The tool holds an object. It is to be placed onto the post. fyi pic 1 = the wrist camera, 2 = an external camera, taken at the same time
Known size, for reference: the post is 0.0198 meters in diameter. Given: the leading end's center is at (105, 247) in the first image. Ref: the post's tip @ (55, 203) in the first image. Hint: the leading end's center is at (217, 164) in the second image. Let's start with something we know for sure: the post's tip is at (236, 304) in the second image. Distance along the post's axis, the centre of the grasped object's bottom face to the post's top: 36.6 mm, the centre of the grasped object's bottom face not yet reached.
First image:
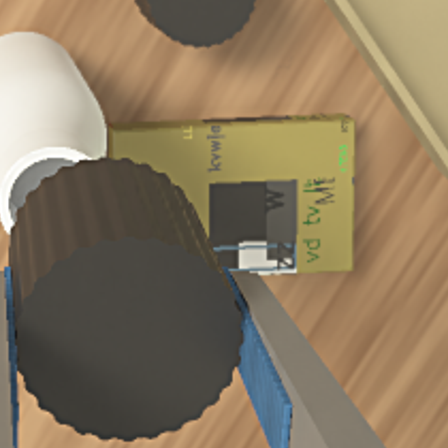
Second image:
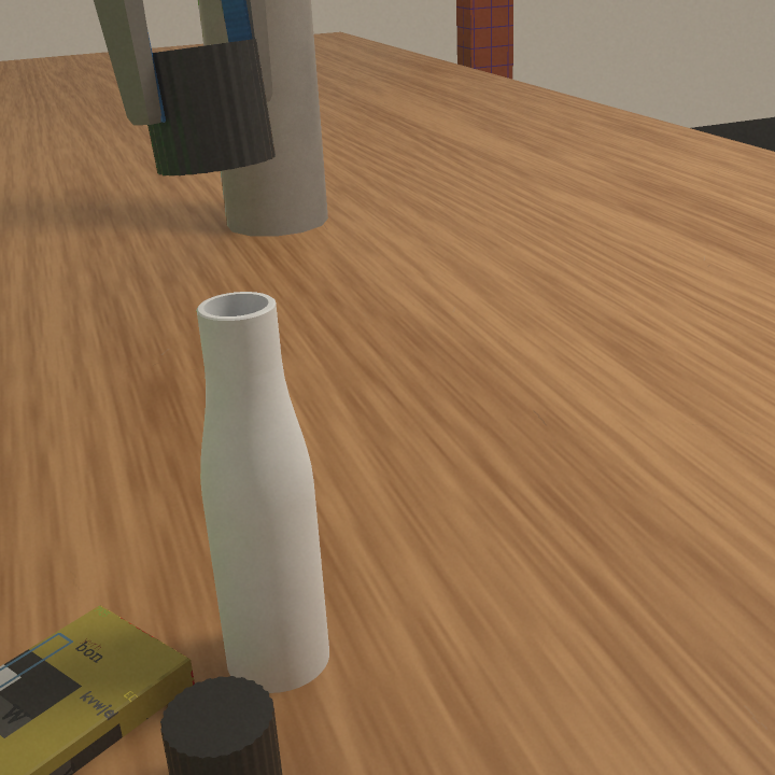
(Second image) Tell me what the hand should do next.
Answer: Swing the object's tail end 4 degrees to the right and 6 degrees nearer to the camera, pivoting on its leading end. Shift the object 6 mm further from the camera. Then guide it straight on.
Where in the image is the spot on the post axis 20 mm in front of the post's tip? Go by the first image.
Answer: (65, 239)
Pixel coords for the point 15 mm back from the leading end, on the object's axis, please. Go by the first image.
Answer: (117, 298)
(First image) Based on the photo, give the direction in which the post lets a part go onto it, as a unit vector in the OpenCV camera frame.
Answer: [-0.01, -0.17, 0.98]
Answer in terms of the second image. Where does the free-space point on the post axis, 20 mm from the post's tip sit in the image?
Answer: (226, 227)
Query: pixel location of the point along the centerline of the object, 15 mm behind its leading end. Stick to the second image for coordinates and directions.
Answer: (204, 97)
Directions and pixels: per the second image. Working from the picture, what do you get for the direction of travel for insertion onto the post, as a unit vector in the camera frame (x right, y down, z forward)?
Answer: [0.05, 0.91, 0.42]
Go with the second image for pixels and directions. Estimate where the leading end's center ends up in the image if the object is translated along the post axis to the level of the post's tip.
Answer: (235, 313)
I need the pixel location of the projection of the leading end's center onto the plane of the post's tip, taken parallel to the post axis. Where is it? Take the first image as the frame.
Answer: (79, 178)
